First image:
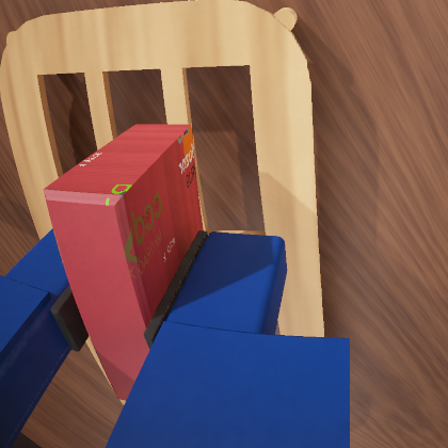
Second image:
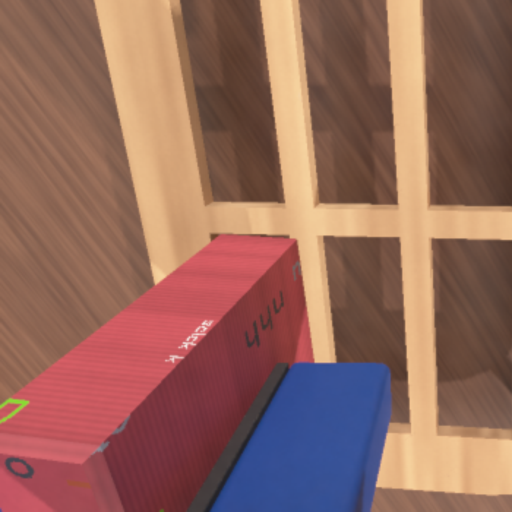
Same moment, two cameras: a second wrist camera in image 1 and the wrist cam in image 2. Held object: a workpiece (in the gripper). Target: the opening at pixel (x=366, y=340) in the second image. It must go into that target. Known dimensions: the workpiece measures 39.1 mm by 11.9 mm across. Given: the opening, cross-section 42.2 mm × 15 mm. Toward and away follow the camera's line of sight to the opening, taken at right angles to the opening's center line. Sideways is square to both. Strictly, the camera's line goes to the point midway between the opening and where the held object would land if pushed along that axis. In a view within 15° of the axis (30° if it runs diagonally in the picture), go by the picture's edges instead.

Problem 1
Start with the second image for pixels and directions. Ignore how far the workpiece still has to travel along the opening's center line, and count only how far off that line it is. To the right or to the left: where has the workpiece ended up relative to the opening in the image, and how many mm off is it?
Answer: To the left, 12.9 mm
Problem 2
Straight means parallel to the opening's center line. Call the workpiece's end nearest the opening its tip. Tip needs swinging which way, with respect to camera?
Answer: Away from the camera.
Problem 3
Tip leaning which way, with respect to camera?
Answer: Toward the camera.
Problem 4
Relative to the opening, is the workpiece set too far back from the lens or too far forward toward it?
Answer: Too far forward toward the lens, 0.8 mm.
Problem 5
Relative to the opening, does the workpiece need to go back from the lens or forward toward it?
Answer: Back from the lens, 0.8 mm.
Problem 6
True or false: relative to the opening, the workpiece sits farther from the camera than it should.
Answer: False
